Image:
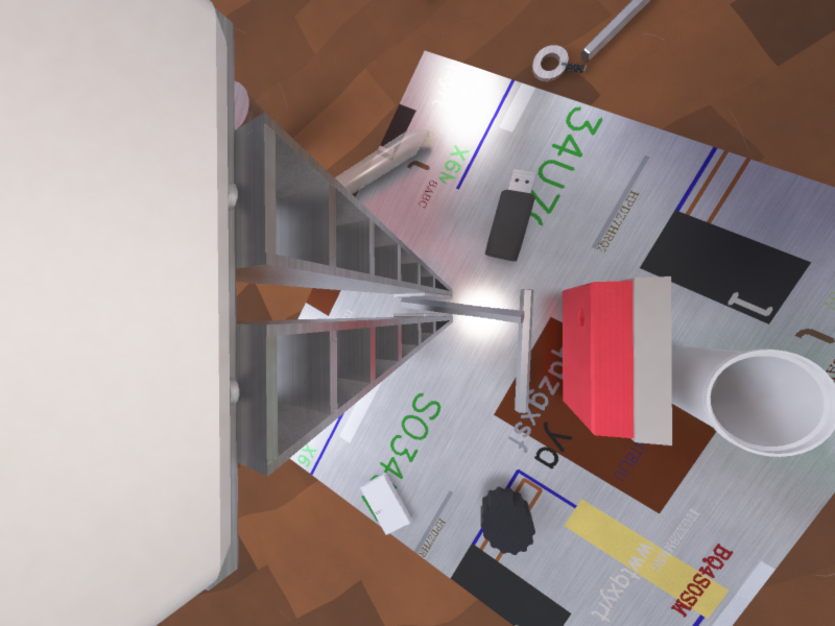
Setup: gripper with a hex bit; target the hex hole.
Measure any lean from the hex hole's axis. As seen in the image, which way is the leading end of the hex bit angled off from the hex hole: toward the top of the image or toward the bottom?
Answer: bottom

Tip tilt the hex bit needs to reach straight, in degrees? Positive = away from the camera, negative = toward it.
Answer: +16.8°

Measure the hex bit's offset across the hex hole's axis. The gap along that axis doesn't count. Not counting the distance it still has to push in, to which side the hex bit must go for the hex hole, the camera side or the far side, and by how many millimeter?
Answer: To the camera side, 5.8 mm.
